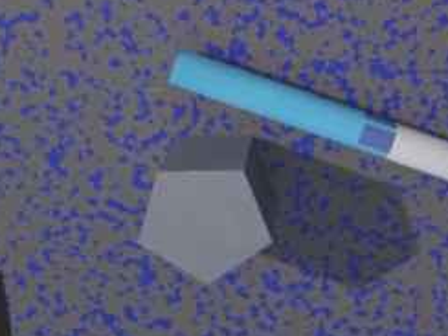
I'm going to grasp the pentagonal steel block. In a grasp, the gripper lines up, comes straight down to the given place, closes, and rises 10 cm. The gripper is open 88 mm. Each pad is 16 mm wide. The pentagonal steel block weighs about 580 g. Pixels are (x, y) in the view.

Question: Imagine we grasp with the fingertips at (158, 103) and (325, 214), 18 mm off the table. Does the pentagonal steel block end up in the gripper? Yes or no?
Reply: No
